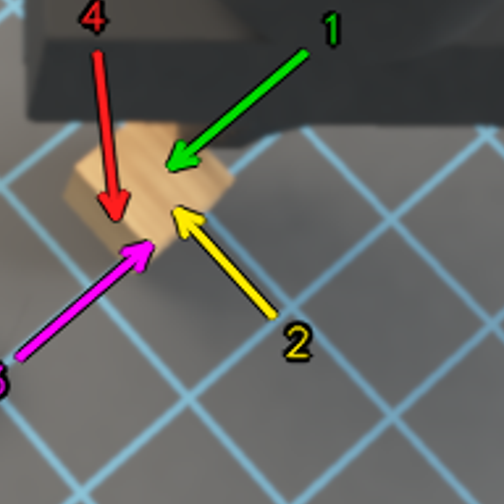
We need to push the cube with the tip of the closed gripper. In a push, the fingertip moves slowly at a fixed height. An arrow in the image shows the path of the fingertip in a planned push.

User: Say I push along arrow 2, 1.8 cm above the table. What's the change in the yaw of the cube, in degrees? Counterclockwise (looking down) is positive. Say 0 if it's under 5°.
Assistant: 0
